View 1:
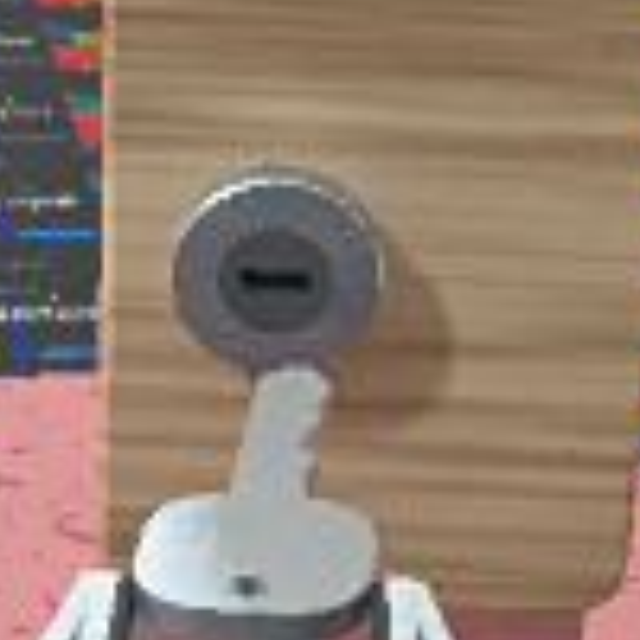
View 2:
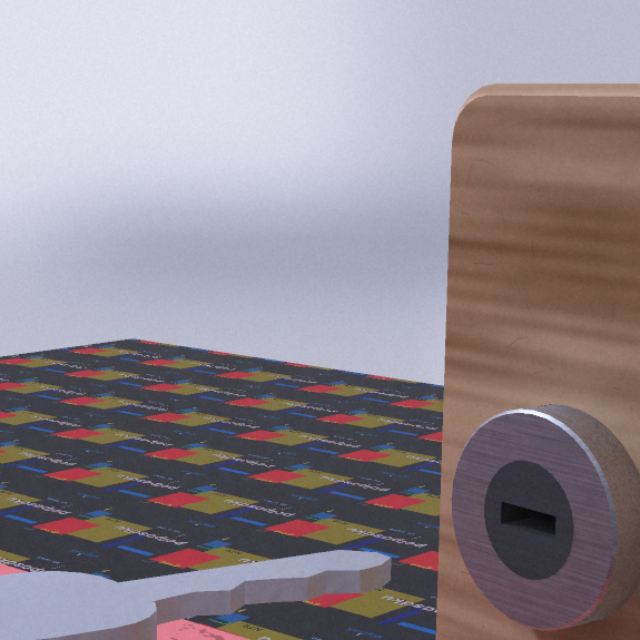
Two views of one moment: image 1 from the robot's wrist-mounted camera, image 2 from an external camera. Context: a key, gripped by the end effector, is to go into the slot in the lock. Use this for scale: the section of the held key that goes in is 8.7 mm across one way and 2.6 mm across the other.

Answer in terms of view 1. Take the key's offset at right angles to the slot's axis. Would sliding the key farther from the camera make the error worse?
Yes

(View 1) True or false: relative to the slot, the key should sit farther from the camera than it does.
False

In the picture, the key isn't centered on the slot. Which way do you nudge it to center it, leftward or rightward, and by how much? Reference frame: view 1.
Leftward, 3.4 mm

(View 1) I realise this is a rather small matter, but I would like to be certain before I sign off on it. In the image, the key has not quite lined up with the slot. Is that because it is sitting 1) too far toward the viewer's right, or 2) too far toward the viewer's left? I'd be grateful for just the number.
1

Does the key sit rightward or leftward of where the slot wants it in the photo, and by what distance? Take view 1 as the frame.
Rightward, 3.4 mm

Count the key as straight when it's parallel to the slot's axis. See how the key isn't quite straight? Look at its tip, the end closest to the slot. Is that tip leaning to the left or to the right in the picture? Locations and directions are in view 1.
Right

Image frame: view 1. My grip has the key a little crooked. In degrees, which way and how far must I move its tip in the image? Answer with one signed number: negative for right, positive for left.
4.7°
